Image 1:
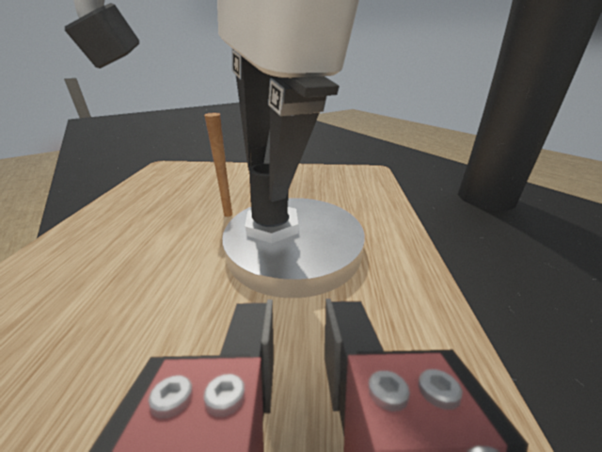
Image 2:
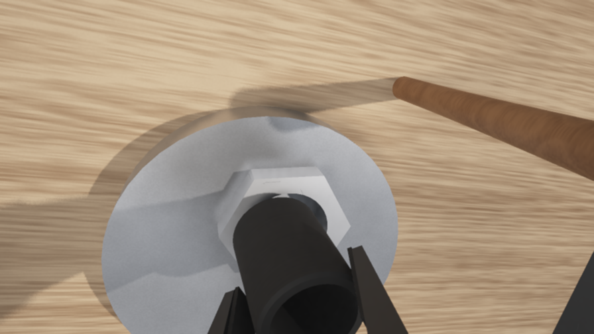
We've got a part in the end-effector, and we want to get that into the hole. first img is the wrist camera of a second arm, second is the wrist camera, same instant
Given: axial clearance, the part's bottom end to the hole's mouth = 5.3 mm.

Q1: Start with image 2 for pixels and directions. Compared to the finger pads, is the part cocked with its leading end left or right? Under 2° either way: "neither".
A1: Left

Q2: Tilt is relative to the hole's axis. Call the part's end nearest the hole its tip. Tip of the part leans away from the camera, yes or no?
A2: No

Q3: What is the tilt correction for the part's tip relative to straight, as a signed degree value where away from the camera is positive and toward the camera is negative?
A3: +4°

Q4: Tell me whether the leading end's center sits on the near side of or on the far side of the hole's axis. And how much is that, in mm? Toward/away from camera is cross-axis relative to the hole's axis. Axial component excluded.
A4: 3.8 mm to the near side

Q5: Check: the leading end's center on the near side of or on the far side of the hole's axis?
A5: Near side

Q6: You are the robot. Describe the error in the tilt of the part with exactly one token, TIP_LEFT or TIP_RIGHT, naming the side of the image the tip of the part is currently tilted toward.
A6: TIP_LEFT

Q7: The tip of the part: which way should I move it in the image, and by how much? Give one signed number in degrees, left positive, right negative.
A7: -2°
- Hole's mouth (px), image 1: (271, 217)
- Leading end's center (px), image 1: (269, 215)
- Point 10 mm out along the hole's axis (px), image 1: (271, 208)
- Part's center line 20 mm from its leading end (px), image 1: (269, 197)
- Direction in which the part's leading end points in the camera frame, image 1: [-0.03, 0.89, 0.46]
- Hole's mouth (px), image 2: (287, 231)
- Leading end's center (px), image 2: (276, 235)
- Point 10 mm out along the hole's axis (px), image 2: (292, 243)
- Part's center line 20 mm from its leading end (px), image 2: (289, 264)
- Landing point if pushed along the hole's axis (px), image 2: (273, 229)
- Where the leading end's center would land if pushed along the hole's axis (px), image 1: (270, 220)

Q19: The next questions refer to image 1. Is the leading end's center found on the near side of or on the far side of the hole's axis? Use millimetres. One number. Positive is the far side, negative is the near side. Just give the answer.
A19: -6.2

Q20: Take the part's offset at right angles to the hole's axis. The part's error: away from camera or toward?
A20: Toward the camera.

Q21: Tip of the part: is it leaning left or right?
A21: Left.
